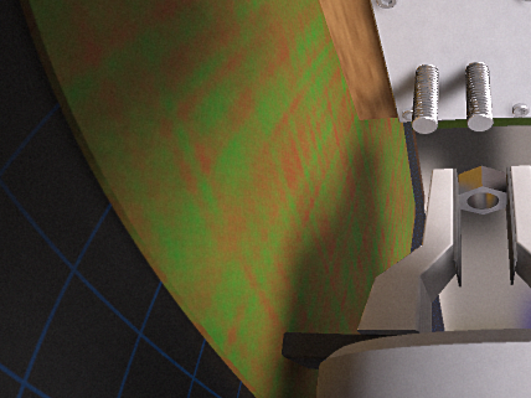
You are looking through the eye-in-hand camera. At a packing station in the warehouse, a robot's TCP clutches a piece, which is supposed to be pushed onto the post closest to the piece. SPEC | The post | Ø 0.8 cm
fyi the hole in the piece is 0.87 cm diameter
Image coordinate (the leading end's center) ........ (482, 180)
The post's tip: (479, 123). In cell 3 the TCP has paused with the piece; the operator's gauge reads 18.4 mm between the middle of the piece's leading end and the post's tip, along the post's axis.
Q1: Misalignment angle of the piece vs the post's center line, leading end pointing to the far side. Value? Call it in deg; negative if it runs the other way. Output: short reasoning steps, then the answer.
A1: If it were straight, the piece would be seen about 56° from end-on
It's seen about 56° from end-on
Its tail end leans 56 - 56 = 0°
So: 0
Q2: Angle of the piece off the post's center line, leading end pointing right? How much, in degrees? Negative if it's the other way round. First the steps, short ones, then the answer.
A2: Leading end at (482, 180)
10 mm back along its center line: (483, 211)
If it were straight, that would be at (483, 211)
The difference has a component of 0.0 px right
At about 3.75 px/mm, that's 0.0 / 3.75 = 0.0 mm
Its tail end leans asin(0.0 / 10) = 0° that way
So: 0
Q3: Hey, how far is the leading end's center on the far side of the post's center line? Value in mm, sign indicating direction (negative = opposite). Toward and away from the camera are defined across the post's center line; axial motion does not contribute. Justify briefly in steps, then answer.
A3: Leading end at (482, 180), post at (479, 123)
Gap along the axis ≈ 18.4 mm
Pushed straight on, it lands at (479, 129)
Its miss has a component of 6.3 px to the far side
Scale that way ≈ 2.17 px/mm
Offset = 6.3 / 2.17 = 2.9 mm
So: 2.9
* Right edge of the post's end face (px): (492, 123)
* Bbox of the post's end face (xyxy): [467, 114, 492, 131]
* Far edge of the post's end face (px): (480, 131)
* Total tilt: 0 deg
